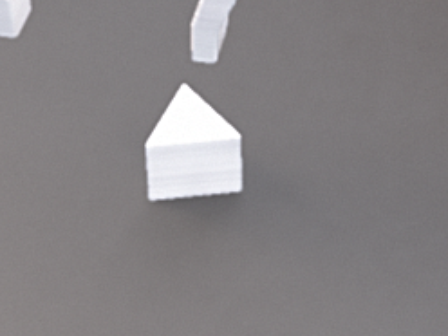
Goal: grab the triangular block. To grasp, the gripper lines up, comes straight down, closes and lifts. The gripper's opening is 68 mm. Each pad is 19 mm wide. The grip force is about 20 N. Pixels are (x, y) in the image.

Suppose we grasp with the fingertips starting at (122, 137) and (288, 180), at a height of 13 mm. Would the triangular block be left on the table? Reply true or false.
false
